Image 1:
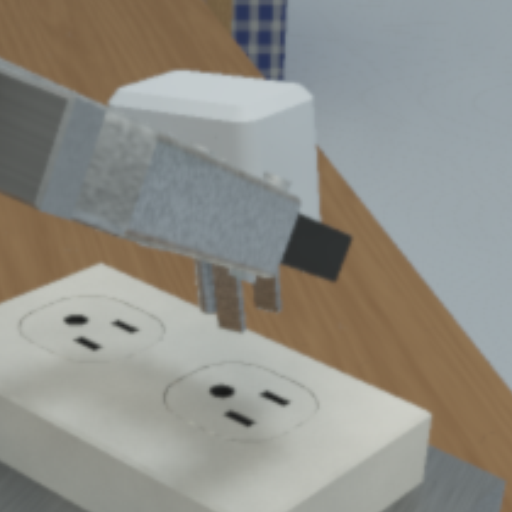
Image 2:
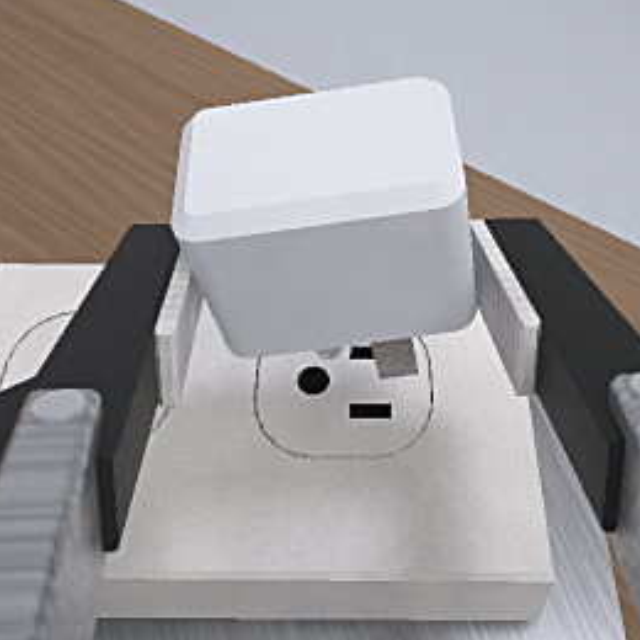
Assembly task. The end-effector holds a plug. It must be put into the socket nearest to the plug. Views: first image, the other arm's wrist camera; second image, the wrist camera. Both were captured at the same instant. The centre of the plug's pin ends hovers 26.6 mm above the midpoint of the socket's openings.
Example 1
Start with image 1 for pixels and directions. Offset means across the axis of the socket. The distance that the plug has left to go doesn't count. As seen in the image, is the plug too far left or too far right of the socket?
Too far left

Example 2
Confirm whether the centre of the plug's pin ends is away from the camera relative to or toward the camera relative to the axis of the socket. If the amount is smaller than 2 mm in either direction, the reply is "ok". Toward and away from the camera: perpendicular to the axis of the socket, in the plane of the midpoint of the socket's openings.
Toward

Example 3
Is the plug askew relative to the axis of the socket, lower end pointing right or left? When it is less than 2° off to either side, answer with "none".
Right

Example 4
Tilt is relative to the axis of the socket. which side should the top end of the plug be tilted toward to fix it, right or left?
right

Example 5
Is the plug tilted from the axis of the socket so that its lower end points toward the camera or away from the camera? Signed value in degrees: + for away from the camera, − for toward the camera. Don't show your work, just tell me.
-5

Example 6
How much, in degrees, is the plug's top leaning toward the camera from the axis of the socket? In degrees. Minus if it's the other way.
-5
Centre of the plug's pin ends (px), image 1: (231, 315)
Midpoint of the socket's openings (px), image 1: (241, 400)
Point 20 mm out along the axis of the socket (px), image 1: (243, 324)
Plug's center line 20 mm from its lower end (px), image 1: (222, 225)
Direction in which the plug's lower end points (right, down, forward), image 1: [0.04, 0.84, 0.55]
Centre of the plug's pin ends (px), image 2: (365, 343)
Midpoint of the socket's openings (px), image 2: (343, 380)
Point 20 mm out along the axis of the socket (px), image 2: (342, 322)
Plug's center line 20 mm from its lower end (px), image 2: (346, 271)
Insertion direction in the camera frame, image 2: [0.00, 0.71, 0.70]
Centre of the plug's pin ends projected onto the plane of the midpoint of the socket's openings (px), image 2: (364, 422)
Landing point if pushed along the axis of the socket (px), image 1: (229, 420)
